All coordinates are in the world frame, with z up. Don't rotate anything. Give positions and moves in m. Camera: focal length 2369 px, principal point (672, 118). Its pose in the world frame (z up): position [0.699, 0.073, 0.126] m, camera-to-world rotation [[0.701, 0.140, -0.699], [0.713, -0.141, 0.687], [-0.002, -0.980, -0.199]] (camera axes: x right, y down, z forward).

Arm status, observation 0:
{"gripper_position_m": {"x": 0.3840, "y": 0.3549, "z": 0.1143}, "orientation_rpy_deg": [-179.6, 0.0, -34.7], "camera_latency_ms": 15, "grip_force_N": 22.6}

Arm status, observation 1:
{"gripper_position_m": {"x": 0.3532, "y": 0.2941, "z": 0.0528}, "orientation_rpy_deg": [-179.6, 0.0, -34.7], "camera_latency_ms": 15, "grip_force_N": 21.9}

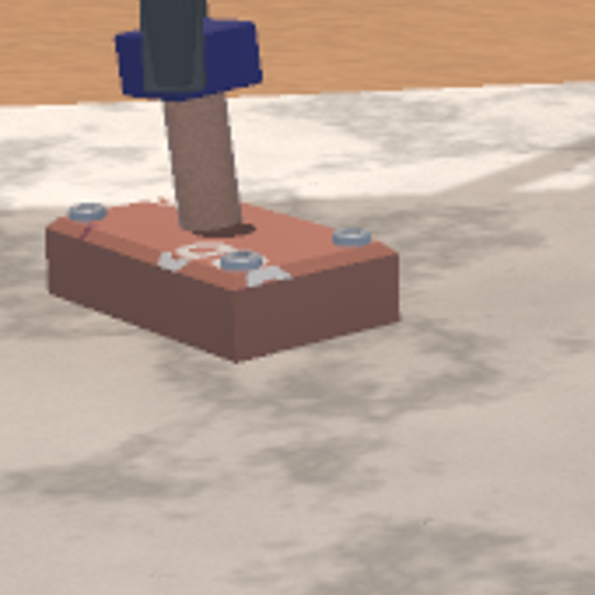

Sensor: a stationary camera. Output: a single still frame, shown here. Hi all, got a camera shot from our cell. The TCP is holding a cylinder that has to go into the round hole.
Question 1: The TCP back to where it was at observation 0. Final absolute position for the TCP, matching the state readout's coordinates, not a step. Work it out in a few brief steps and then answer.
Now at {"x": 0.3532, "y": 0.2941, "z": 0.0528}
Move by {"x": 0.0308, "y": 0.0608, "z": 0.0615}
x: 0.3532 + 0.0308 = 0.3840
y: 0.2941 + 0.0608 = 0.3549
z: 0.0528 + 0.0615 = 0.1143
So: {"x": 0.3840, "y": 0.3549, "z": 0.1143}

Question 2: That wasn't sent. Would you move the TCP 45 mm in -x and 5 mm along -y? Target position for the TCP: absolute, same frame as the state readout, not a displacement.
{"x": 0.3082, "y": 0.2891, "z": 0.0528}

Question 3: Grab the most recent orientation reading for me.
[-179.6, 0.0, -34.7]
